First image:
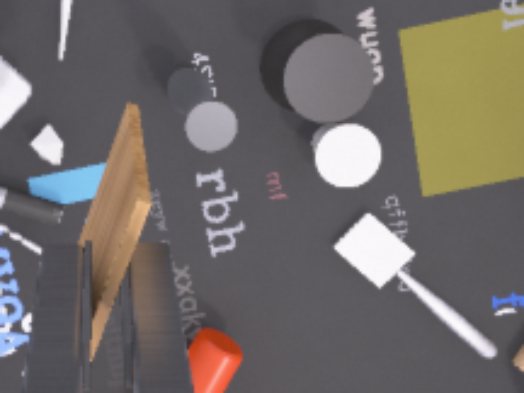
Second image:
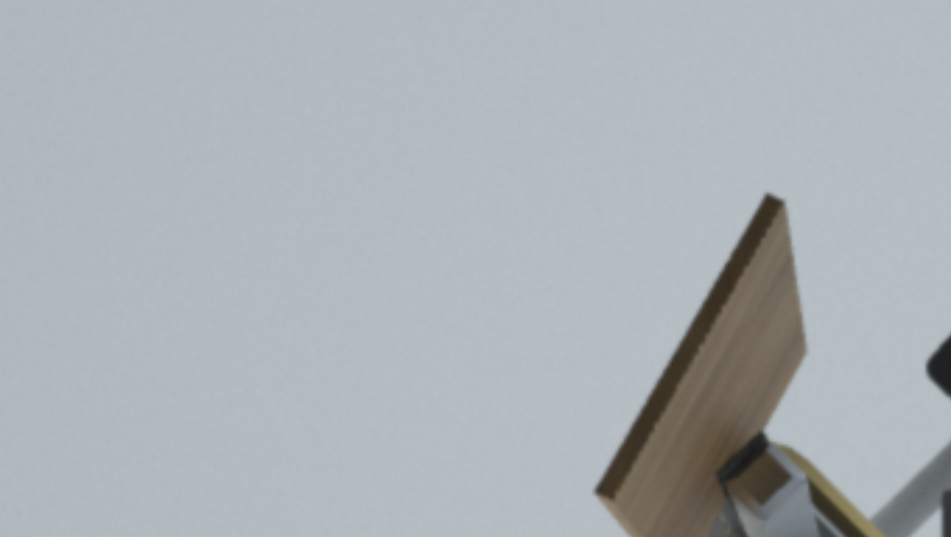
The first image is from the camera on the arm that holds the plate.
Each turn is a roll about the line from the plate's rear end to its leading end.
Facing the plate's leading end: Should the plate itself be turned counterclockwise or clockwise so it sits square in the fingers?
Clockwise
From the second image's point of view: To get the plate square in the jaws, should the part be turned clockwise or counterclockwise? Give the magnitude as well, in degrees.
Clockwise, 18.7°
